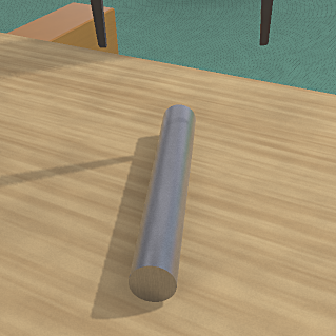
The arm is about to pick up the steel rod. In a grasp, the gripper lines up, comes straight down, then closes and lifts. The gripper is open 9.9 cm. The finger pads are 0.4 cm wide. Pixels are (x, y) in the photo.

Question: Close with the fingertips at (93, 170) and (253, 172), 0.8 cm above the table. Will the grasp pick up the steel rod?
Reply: Yes
